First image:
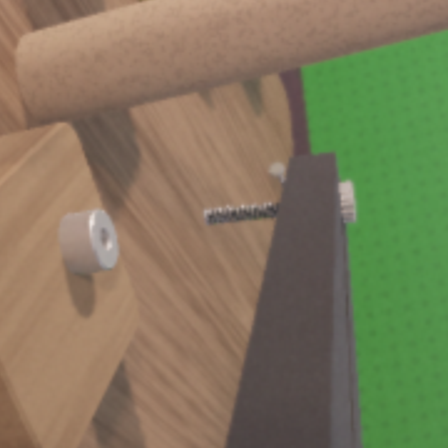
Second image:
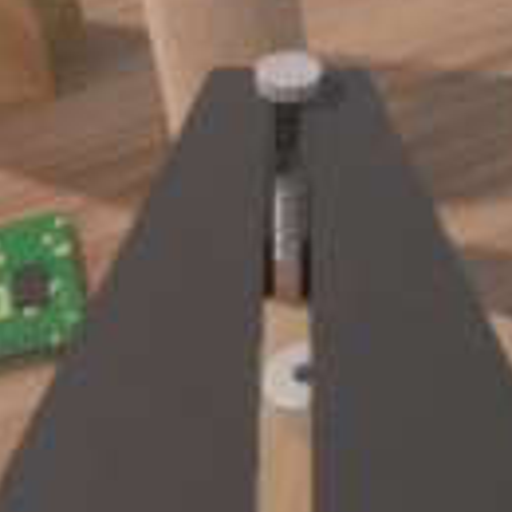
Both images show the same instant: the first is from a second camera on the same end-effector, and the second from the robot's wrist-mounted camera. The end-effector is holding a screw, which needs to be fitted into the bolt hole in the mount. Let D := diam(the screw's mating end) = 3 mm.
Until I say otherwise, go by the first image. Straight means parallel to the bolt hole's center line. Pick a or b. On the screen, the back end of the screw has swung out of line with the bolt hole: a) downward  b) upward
a
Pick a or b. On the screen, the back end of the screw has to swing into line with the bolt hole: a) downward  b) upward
b
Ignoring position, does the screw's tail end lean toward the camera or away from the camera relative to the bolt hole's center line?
away
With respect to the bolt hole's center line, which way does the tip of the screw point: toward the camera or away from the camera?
toward
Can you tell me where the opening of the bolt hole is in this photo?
(105, 239)
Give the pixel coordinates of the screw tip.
(205, 217)
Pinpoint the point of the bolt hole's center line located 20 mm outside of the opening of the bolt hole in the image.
(207, 219)
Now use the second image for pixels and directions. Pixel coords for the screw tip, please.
(287, 255)
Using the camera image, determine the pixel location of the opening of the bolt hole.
(307, 372)
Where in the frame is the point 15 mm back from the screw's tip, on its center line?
(288, 153)
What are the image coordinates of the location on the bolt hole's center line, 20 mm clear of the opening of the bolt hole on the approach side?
(286, 256)
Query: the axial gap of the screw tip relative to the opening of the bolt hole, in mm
19
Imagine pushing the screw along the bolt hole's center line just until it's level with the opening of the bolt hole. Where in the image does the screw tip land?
(307, 367)
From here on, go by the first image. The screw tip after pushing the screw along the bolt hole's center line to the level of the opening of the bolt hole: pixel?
(106, 236)
